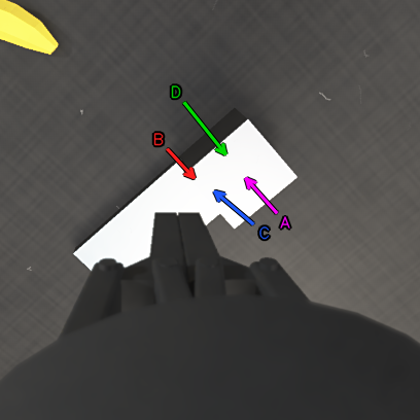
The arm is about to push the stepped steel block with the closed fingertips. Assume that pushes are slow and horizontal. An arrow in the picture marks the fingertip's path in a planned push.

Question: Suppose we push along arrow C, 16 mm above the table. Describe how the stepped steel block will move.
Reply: It slides along with almost no turn.
